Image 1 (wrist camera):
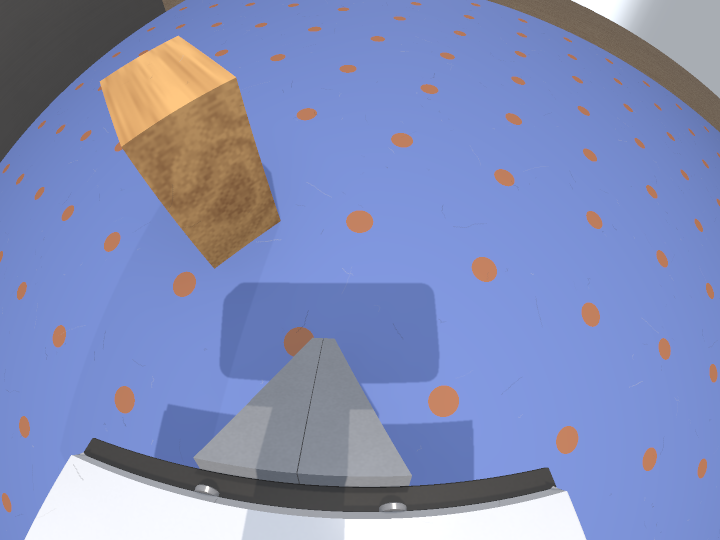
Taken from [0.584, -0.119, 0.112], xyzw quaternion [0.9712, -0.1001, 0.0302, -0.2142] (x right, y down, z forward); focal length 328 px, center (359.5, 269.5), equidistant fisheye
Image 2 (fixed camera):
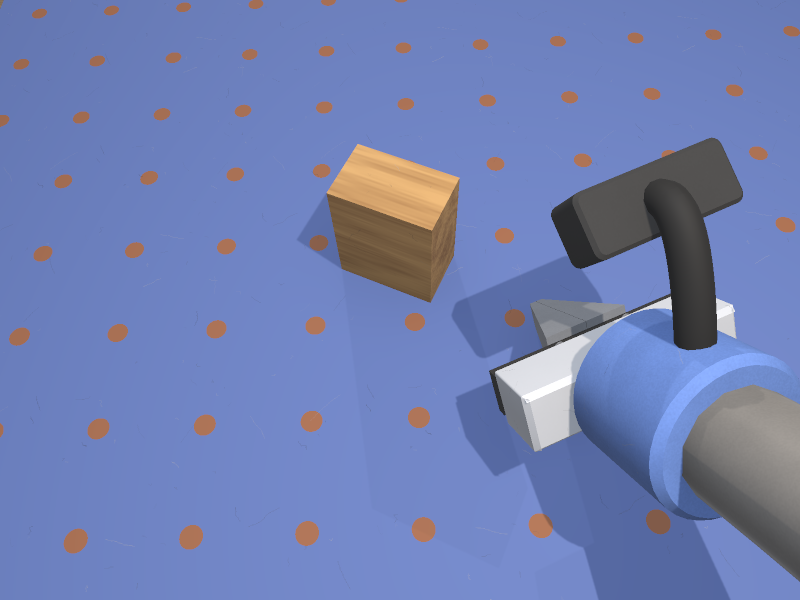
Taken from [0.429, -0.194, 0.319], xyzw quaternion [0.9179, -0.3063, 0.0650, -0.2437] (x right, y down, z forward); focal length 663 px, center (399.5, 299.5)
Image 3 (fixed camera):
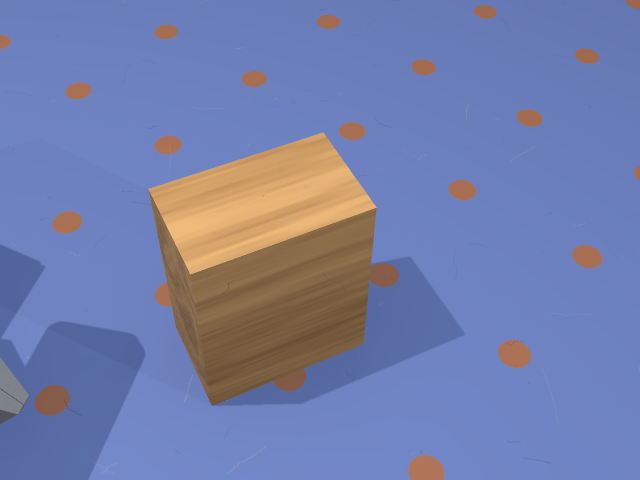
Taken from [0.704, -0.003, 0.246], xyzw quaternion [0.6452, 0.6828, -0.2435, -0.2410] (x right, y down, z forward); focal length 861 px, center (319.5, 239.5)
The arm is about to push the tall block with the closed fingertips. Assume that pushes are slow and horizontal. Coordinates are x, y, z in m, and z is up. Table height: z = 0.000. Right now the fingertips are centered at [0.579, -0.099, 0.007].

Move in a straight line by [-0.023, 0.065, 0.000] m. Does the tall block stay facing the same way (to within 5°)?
No.

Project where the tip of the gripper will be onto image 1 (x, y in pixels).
[244, 204]

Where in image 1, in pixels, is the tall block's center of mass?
[189, 151]

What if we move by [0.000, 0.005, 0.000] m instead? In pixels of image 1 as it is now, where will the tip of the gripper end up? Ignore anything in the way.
[321, 339]
